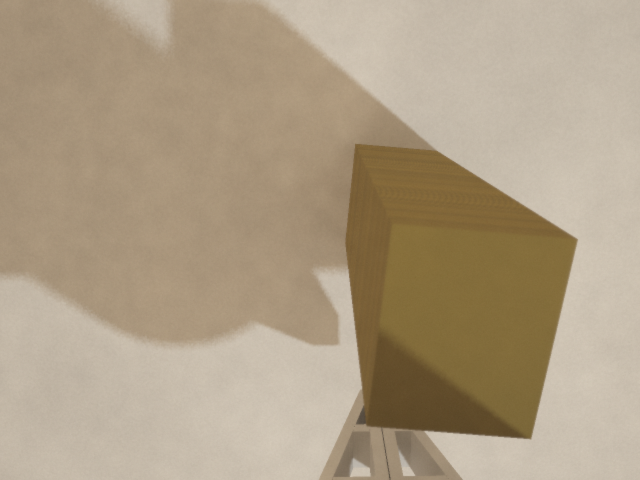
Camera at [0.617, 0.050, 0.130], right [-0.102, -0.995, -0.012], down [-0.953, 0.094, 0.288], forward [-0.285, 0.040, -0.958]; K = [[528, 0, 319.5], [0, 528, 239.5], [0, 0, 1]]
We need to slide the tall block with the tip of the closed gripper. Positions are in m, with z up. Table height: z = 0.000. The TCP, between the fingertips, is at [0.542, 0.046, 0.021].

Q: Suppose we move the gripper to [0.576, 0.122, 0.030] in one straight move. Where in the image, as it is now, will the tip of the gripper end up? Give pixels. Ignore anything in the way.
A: [0, 319]

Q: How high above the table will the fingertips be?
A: 0.030 m

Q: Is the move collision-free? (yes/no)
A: yes
